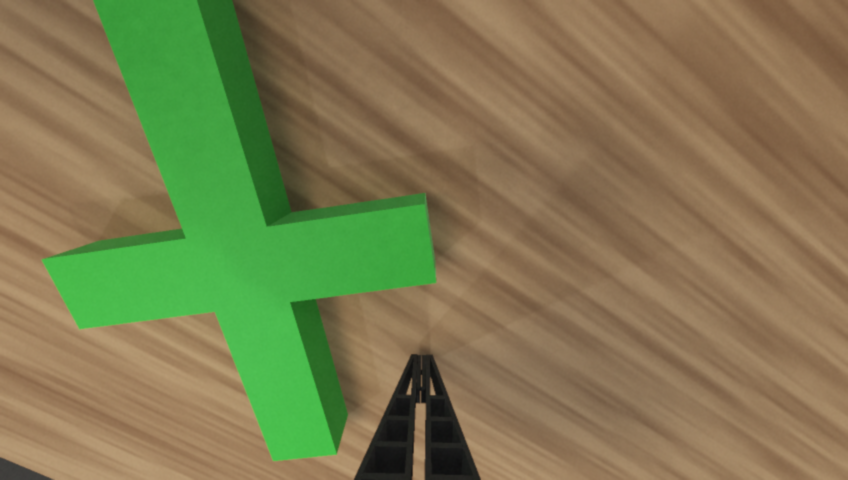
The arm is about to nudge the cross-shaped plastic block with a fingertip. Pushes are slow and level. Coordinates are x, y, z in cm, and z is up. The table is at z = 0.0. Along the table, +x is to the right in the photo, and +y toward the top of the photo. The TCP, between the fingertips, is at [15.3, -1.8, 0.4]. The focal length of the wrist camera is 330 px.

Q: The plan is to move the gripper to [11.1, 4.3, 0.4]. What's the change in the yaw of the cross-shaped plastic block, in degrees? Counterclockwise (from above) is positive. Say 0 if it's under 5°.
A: 20

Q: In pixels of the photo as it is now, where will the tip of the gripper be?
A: [304, 216]

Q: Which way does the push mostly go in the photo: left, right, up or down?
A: up

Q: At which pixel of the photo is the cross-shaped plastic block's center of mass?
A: [254, 260]
